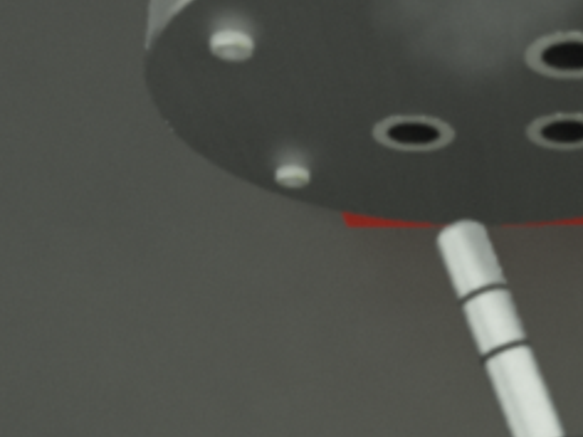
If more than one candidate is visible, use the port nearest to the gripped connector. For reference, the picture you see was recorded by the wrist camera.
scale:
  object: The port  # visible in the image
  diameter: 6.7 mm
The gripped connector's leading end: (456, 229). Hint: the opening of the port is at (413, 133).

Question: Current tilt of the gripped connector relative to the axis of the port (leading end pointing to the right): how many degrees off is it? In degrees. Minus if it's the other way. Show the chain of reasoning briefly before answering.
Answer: Leading end at (456, 229)
20 mm back along its center line: (515, 377)
If it were straight, that would be at (455, 389)
The difference has a component of 60.0 px to the right
At about 8.55 px/mm, that's 60.0 / 8.55 = 7.0 mm
Its tail end leans asin(7.0 / 20) = 20° that way, so its leading end points to the left
Answer: -20

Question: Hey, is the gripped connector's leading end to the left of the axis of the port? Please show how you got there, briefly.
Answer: Leading end at (456, 229), port at (413, 133)
Gap along the axis ≈ 12.8 mm
Pushed straight in, it lands at (457, 133)
Its miss has a component of 44.2 px to the right
Scale that way ≈ 8.03 px/mm
Offset = 44.2 / 8.03 = 5.5 mm
Answer: no
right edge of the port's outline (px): (440, 134)
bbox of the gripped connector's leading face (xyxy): [439, 220, 473, 239]
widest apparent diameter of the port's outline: 54 px
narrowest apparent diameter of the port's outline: 23 px
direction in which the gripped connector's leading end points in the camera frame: [-0.35, -0.88, 0.31]
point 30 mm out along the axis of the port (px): (408, 366)
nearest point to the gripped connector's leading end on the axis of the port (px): (411, 229)
